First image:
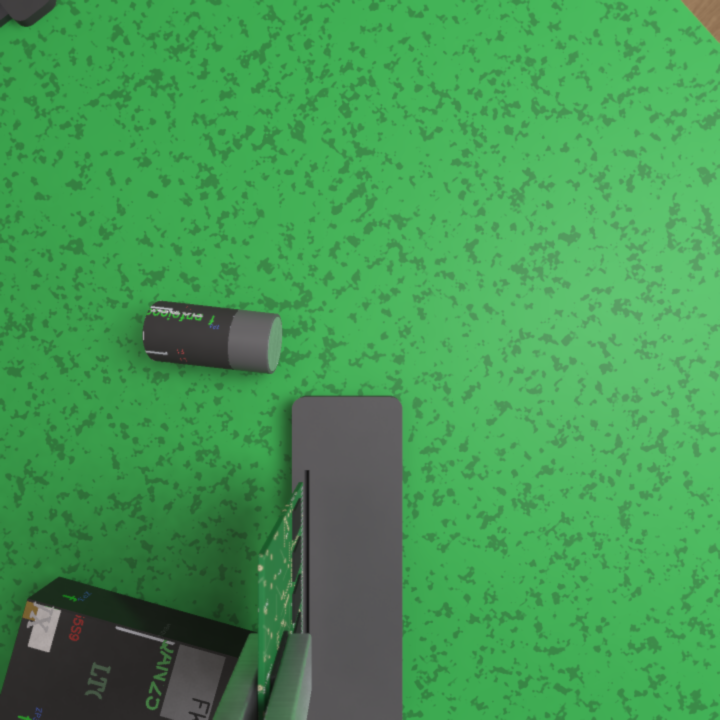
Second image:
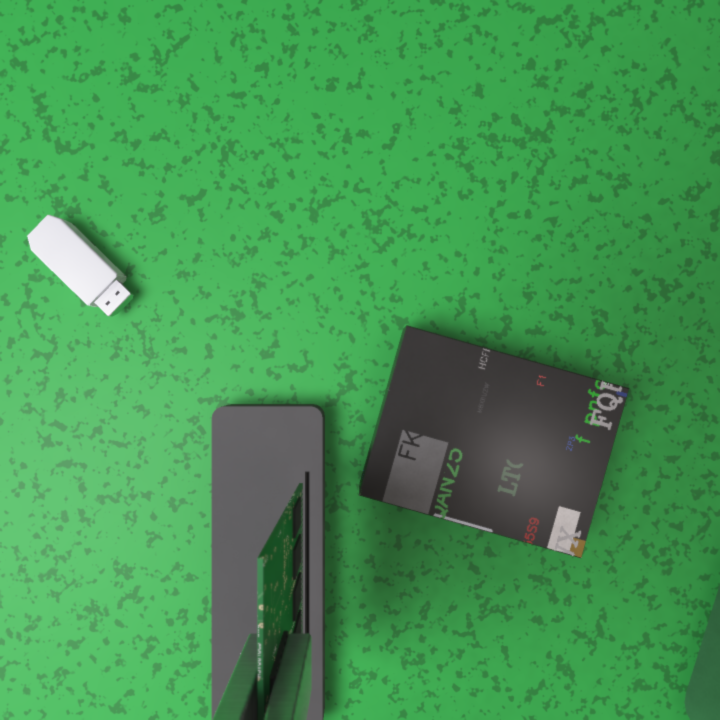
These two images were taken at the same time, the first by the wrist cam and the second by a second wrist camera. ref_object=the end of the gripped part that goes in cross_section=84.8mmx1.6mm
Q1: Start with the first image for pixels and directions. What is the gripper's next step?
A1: It's lined up and straight, so guide it straight in.
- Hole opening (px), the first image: (306, 568)
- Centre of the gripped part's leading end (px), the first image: (301, 588)
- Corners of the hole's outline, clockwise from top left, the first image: (304, 473), (309, 473), (309, 662), (304, 662)
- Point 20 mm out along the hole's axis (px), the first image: (299, 595)
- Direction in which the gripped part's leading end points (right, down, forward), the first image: [0.00, 0.00, 1.00]
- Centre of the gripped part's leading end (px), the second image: (301, 590)
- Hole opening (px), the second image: (307, 569)
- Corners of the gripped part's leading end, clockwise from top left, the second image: (299, 488), (303, 488), (303, 692), (299, 692)
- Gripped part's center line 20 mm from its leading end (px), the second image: (291, 623)
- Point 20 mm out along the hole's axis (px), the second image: (299, 596)
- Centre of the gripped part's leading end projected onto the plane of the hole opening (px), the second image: (307, 569)
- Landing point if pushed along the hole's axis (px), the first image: (306, 568)
